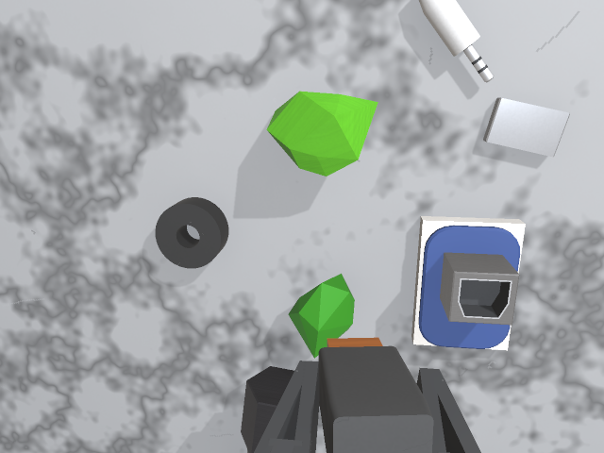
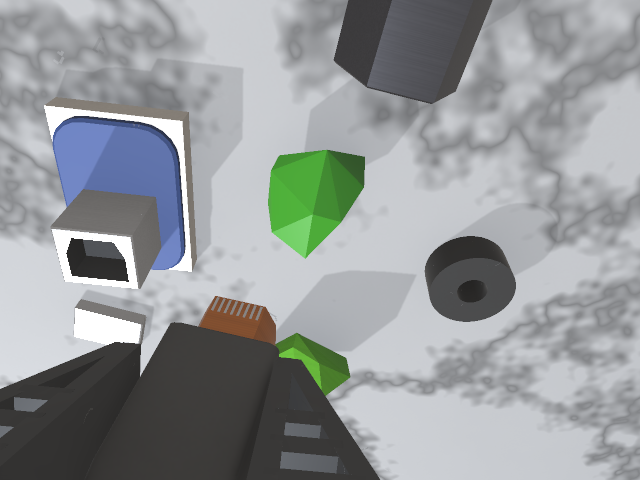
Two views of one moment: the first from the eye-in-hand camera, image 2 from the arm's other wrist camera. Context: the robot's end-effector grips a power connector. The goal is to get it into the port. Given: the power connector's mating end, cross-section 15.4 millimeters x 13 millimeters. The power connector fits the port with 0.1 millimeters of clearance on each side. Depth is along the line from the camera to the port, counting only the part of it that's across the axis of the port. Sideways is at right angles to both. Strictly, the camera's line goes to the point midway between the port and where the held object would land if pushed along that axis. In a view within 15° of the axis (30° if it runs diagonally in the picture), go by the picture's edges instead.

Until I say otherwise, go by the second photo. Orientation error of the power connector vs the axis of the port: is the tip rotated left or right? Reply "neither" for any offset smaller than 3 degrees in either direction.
right
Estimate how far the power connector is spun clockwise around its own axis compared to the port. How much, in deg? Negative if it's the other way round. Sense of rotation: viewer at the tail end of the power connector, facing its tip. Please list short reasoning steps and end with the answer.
Across its tip, its midline runs from (207, 312) to (276, 328)
Matched to the port, that would run from (207, 312) to (276, 328)
So it's rolled about 0°
Answer: 0
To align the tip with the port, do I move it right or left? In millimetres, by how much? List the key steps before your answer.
Tip at (241, 320), port at (96, 260)
Gap along the axis ≈ 26.1 mm
Pushed straight in, it lands at (259, 248)
Its miss has a component of 142.4 px right
Scale that way ≈ 3.94 px/mm
Offset = 142.4 / 3.94 = 36.1 mm
Answer: left, 36.1 mm
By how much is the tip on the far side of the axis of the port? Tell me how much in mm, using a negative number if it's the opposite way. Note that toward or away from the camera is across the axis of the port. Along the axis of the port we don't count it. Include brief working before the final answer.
The second photo: tip at (241, 320), port at (96, 260)
The first photo: tip at (352, 358), port at (483, 299)
Let g be the gap along the axis, d the offset away from the second photo's camera, and s the offset to the right in the second photo
s ≈ 36.1 mm
In the second photo it looks -3.5 mm out along the axis: 0.71 g + 0.69 d - 0.12 s = -3.5
In the first photo it looks -1.4 mm out along the axis: 0.47 g - 0.5 d - 0.73 s = -1.4
Solving: g = 26.0 mm, d = -25.5 mm
Answer: -25.5
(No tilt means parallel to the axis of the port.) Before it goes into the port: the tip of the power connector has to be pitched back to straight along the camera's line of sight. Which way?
Away from the lens
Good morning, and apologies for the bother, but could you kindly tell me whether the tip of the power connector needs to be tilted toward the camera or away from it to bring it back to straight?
Away
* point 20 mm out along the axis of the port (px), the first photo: (500, 327)
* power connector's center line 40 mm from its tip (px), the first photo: (380, 442)
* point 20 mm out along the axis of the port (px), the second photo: (61, 312)
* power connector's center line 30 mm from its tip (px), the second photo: (183, 455)
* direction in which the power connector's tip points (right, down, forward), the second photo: [0.21, -0.64, 0.74]
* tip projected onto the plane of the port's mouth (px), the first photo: (353, 317)
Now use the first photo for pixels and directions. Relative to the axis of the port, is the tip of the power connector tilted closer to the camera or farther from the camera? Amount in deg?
farther, 4 degrees
